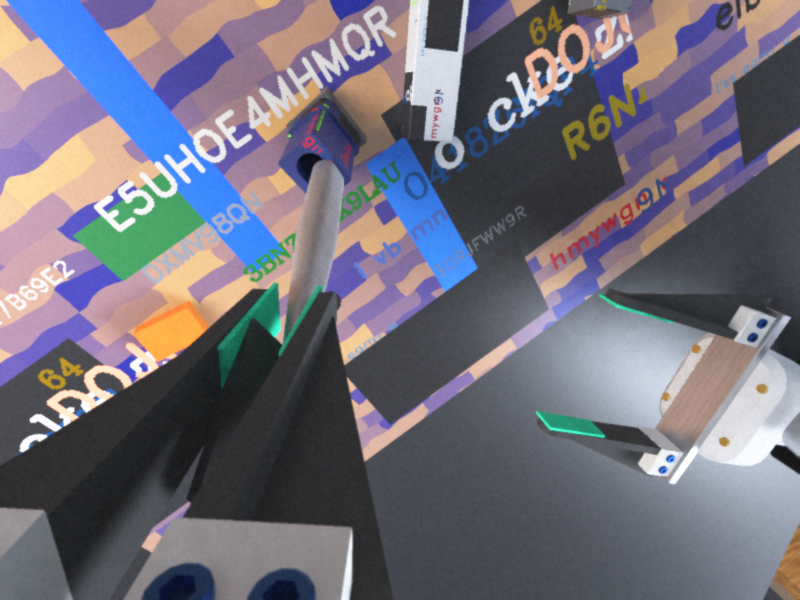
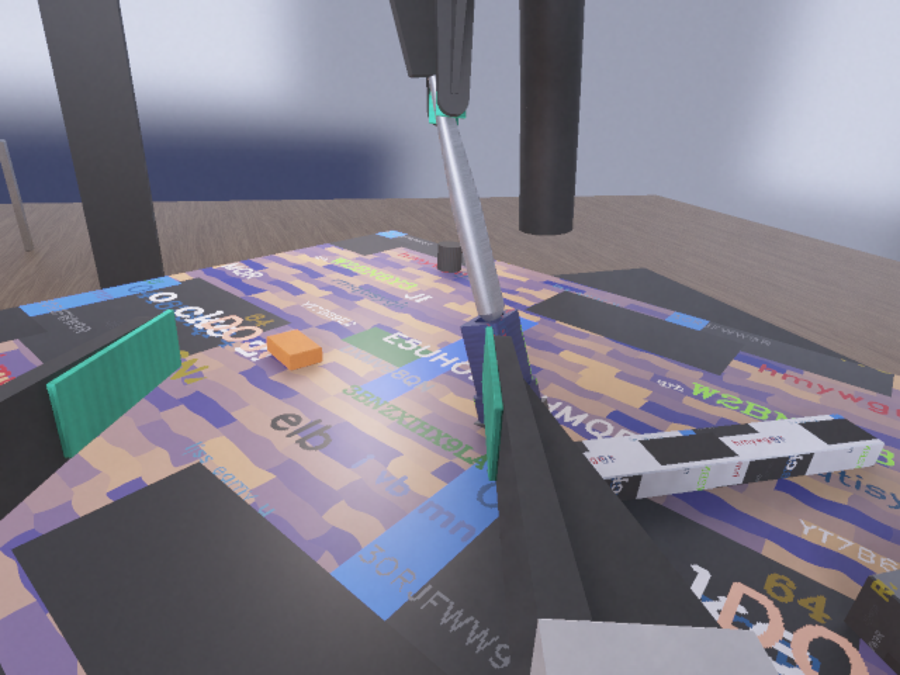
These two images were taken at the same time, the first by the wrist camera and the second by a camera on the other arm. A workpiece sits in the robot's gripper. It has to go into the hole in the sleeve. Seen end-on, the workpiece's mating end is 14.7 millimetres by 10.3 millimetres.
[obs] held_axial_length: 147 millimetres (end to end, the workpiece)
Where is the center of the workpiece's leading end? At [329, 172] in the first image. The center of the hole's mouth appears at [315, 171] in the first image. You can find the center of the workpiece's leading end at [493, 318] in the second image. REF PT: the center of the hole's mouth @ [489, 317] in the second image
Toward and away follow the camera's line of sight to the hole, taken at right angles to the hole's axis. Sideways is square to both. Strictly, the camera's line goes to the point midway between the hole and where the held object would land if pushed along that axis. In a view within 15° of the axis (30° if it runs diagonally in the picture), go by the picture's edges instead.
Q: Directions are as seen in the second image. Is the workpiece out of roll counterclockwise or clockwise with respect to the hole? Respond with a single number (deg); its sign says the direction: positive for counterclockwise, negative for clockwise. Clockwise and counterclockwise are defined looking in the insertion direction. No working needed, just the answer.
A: -7
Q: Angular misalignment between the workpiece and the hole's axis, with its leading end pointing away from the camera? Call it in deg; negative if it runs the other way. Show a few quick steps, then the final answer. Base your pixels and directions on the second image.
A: If it were straight, the workpiece would be seen about 77° from end-on
It's seen about 76° from end-on
Its tail end leans 77 - 76 = 1° towards the camera, so its leading end points away from the camera
So: 1
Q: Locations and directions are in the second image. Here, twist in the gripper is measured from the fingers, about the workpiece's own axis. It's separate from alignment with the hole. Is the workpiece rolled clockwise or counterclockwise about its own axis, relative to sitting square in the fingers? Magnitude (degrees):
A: counterclockwise, 32 degrees
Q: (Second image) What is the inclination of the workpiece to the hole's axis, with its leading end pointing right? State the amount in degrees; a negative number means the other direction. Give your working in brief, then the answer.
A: Leading end at [493, 318]
50 mm back along its center line: [467, 212]
If it were straight, that would be at [469, 211]
The difference has a component of 1.5 px left
At about 2.25 px/mm, that's 1.5 / 2.25 = 0.7 mm
Its tail end leans asin(0.7 / 50) = 1° that way, so its leading end points right
So: 1
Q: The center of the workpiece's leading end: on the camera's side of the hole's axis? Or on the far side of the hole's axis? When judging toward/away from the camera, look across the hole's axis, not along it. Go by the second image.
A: camera's side
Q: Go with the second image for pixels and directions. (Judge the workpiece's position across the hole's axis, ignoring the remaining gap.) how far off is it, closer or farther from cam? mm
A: closer, 5.5 mm
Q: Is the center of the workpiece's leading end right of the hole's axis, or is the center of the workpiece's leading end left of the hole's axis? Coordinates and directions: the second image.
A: right
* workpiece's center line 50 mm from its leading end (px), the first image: [317, 234]
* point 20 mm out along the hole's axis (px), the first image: [309, 191]
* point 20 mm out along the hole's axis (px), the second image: [480, 277]
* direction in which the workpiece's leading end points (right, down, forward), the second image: [0.25, 0.94, 0.25]
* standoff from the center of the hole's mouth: 0.5 mm
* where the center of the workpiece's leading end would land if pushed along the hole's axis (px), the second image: [493, 319]
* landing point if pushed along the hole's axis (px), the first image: [329, 172]
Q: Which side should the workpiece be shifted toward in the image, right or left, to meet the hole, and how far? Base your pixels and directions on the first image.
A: Left, 5.6 mm
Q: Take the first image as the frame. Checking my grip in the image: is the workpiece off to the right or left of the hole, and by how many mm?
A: Right, 5.6 mm
